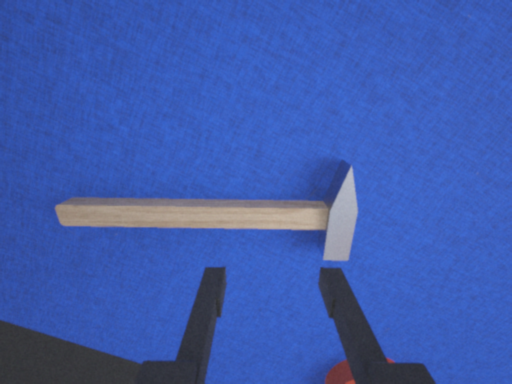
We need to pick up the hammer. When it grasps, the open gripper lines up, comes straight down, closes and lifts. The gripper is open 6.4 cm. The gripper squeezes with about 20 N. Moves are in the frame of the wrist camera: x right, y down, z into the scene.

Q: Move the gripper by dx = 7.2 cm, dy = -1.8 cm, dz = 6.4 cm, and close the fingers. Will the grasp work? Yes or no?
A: Yes

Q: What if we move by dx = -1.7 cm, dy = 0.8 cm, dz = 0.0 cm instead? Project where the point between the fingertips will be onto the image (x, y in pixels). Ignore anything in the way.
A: [248, 287]

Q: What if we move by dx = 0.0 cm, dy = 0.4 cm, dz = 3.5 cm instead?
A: [269, 264]

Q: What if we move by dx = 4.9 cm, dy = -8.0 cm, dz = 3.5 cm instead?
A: [327, 165]

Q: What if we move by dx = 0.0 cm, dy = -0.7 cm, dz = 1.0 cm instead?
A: [271, 260]

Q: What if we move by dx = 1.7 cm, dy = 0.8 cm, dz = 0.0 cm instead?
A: [296, 287]

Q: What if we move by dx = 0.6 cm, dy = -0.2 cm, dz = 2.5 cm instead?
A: [277, 261]
